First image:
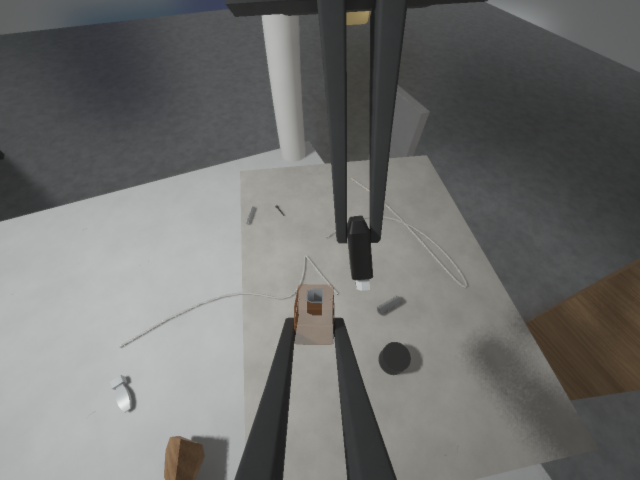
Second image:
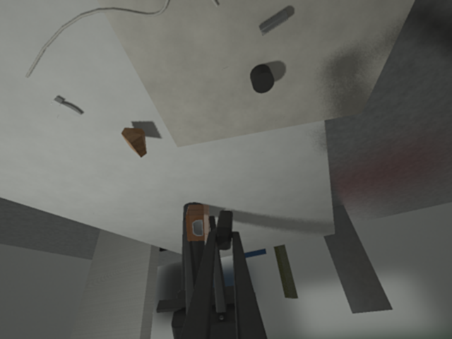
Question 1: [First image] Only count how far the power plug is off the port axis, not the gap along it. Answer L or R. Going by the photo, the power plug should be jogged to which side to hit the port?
L

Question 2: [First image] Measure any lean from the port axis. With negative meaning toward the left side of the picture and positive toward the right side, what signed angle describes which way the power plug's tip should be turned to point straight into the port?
-7.4°

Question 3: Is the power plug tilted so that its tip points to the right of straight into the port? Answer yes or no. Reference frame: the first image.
yes

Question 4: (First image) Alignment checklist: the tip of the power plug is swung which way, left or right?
right

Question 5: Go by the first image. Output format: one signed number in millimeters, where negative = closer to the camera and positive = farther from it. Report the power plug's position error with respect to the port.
15
